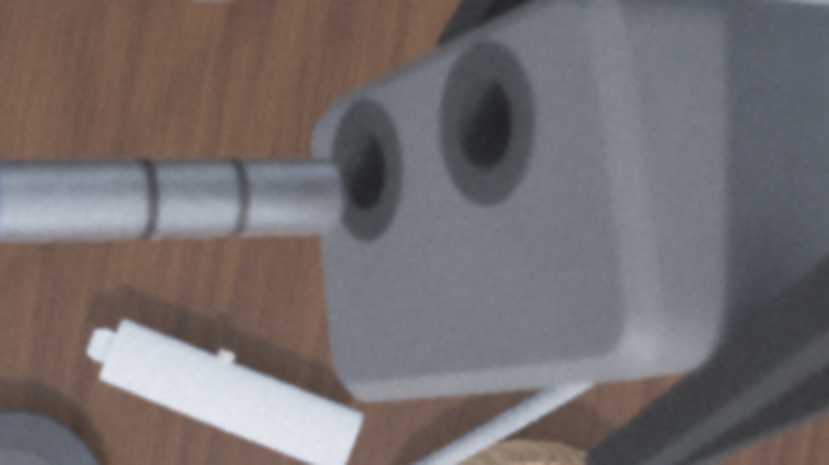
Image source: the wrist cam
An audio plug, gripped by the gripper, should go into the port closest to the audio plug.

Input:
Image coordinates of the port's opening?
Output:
(365, 170)
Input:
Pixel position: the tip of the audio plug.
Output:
(334, 195)
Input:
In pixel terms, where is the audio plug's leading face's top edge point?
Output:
(334, 169)
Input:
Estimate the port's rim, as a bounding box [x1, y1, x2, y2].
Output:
[345, 129, 386, 211]
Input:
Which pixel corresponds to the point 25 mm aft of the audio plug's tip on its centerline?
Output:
(42, 200)
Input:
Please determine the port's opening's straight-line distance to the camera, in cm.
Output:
11.1 cm
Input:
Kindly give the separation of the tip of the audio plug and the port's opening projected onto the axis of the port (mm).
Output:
3.0 mm
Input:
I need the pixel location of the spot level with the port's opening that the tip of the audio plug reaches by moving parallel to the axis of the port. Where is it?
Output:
(365, 195)
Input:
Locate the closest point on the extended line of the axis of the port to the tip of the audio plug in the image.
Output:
(334, 170)
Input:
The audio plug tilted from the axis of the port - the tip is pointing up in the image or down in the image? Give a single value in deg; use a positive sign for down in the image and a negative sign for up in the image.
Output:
0
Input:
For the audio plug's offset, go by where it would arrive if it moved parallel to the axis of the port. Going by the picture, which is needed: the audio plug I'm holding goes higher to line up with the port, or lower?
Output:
higher
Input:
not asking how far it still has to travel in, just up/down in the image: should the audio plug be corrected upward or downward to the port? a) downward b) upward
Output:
b
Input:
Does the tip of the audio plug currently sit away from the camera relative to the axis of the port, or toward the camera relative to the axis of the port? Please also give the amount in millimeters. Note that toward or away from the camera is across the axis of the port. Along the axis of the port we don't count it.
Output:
0.0 mm
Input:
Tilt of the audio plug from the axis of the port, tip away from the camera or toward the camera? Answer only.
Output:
Toward
